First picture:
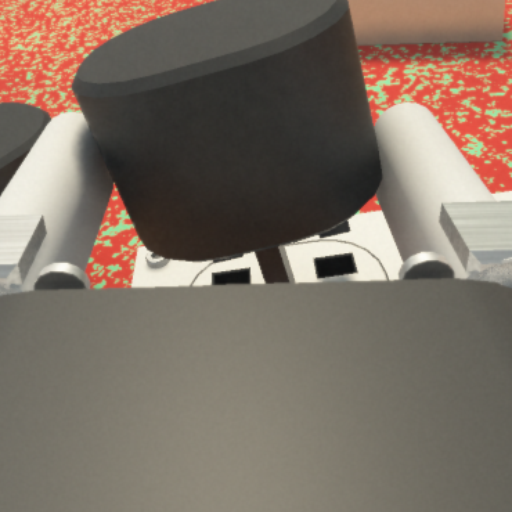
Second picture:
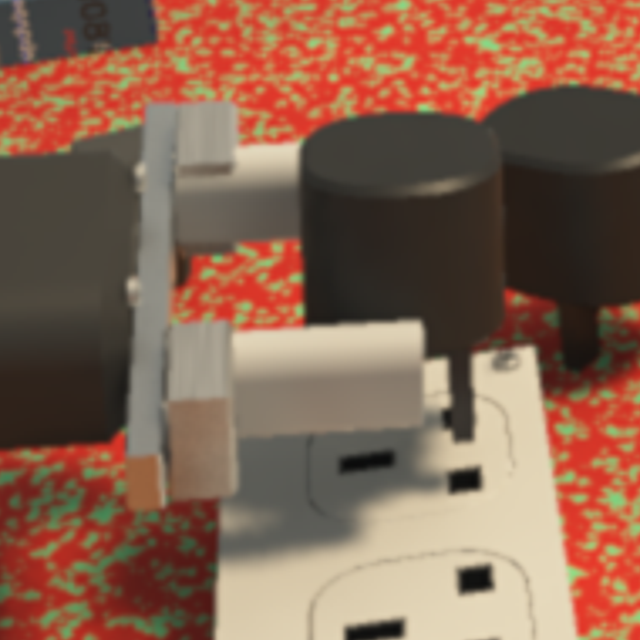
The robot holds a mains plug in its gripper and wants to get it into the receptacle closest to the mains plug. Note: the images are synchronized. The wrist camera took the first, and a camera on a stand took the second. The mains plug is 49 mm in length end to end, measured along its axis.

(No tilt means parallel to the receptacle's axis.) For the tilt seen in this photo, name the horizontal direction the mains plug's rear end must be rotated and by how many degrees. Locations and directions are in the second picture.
Left, 5°

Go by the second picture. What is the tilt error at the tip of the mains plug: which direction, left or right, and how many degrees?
Left, 5°

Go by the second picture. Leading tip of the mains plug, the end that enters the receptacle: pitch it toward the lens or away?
Away

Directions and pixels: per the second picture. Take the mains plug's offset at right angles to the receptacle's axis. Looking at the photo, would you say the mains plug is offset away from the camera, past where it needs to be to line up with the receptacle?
No

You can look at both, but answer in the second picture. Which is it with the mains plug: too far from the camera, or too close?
Too close to the camera, 0.7 mm.

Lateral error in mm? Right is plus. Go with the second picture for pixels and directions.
0.6 mm

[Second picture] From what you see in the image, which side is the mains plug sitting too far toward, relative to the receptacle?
The right
